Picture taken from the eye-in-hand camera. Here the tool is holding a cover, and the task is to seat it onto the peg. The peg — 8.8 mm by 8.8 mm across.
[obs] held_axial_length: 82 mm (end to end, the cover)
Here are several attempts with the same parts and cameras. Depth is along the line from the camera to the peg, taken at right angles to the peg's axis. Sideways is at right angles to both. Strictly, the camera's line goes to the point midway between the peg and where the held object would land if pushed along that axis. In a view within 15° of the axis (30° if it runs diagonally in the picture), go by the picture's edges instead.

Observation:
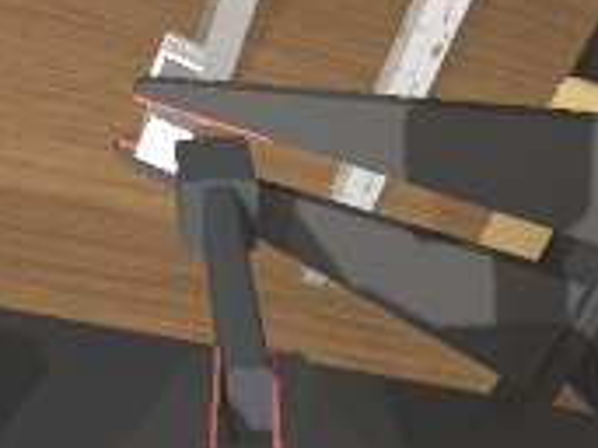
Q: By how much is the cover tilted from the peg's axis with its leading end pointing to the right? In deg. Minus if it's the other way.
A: -4
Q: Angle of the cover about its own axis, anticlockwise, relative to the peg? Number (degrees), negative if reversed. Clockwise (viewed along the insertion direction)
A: 25
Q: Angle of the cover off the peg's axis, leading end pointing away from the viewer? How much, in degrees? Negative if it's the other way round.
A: -5
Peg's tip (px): [163, 145]

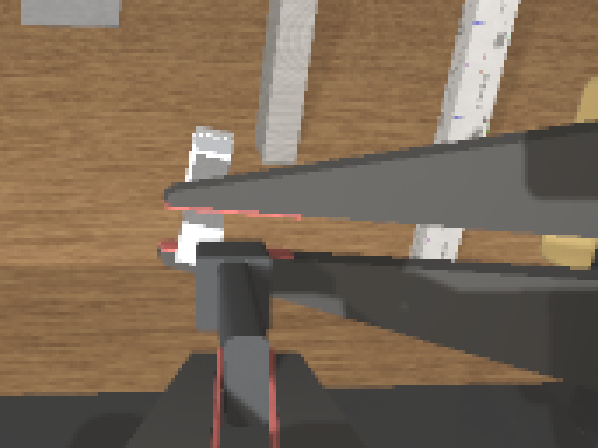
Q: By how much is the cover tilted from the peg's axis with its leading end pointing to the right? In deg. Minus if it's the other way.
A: -1
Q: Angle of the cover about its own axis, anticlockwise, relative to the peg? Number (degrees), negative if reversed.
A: 12
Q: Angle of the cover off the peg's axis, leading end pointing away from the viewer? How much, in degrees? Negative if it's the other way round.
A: 10
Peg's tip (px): [199, 245]

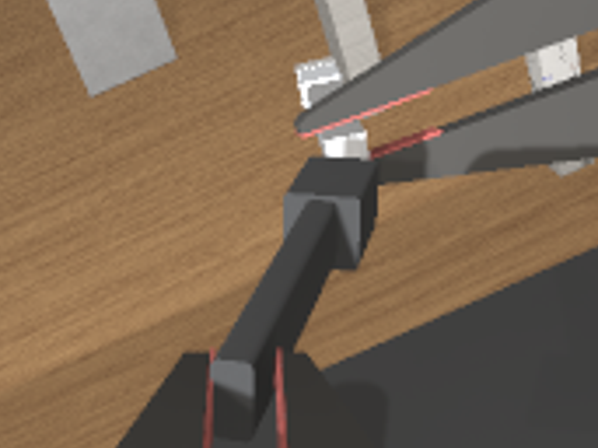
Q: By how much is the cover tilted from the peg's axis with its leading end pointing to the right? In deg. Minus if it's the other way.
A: 16
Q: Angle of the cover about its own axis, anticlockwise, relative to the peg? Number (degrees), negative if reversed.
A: -13
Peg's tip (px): [348, 156]

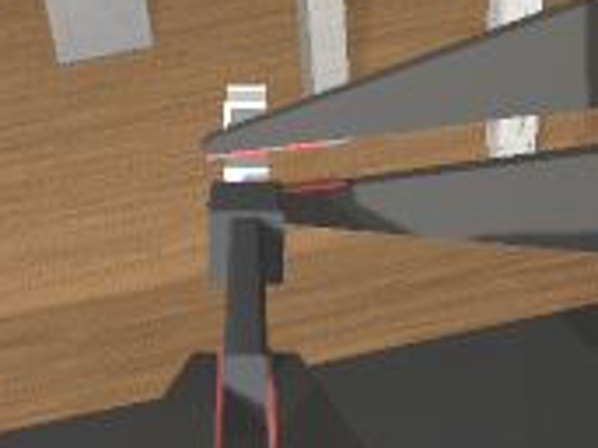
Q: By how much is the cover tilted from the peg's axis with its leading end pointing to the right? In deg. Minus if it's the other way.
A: 0
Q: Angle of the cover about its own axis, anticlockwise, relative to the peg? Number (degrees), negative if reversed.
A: 0
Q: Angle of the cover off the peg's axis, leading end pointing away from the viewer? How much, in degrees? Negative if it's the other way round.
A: 0
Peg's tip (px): [246, 187]

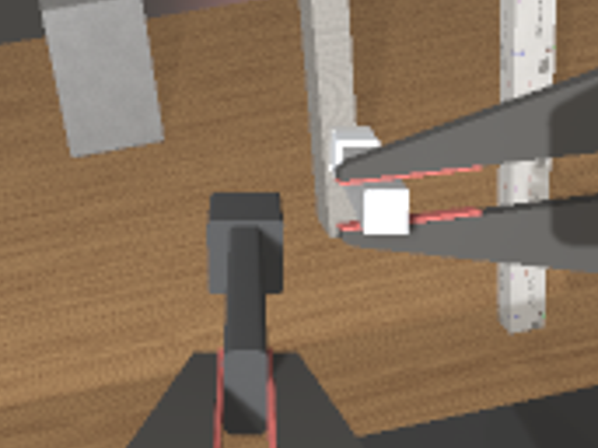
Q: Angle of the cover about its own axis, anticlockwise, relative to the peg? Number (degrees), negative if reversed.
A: 0
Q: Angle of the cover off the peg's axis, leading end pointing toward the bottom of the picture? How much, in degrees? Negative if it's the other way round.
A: -3
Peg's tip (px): [386, 212]

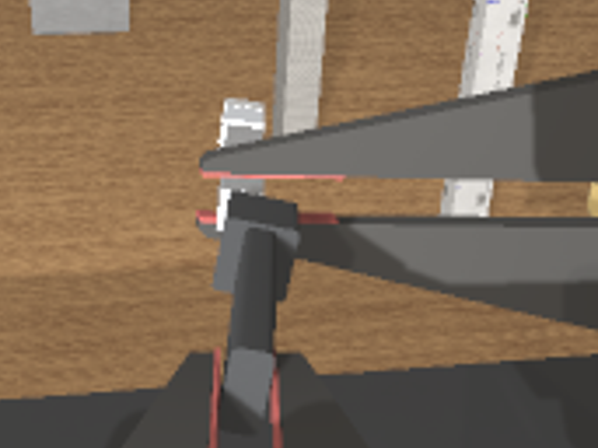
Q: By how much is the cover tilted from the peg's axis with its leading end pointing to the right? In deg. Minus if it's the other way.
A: 2
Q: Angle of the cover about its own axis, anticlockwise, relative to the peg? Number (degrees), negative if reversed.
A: -2
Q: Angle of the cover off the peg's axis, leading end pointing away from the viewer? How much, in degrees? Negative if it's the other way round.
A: 3
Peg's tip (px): [239, 212]

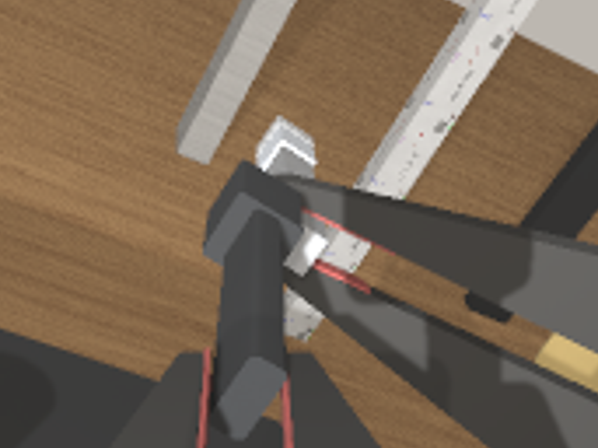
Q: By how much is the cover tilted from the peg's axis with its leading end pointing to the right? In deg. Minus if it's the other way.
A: 1
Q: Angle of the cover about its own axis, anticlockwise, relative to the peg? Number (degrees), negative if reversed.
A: 2
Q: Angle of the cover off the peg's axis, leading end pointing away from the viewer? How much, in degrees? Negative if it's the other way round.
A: -1
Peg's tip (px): [297, 247]
